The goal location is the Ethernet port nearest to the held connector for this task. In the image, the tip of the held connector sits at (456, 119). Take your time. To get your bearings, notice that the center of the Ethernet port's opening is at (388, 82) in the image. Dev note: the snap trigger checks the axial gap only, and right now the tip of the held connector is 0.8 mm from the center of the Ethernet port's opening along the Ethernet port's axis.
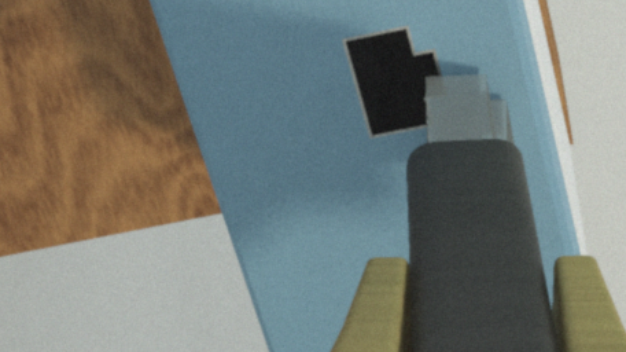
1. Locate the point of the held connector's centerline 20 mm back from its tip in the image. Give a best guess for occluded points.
(468, 231)
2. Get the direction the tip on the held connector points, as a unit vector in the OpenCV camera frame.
[-0.06, -0.42, 0.90]
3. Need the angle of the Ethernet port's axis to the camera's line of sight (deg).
26
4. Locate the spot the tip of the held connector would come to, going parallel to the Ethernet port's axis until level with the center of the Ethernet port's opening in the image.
(456, 116)
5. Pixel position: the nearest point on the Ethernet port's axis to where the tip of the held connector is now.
(388, 86)
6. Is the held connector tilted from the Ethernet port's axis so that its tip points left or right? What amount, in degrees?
4 degrees left
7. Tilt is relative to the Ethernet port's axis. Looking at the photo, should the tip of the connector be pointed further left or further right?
It should be pointed further right.
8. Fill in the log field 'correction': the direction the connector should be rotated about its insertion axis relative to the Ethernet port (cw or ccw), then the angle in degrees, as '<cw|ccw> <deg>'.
ccw 12
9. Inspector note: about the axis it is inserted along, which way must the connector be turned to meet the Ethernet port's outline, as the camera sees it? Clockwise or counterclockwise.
counterclockwise
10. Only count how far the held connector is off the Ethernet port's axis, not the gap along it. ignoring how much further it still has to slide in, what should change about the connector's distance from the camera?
make it closer
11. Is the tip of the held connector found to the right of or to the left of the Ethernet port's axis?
right
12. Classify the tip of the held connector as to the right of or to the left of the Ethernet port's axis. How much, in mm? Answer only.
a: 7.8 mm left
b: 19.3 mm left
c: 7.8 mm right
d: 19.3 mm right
c
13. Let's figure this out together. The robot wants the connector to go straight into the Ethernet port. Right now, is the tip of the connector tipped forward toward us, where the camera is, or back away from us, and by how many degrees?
Forward toward us, 4 degrees.
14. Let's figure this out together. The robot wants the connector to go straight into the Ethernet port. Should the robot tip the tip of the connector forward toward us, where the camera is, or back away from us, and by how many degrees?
Back away from us, 4 degrees.
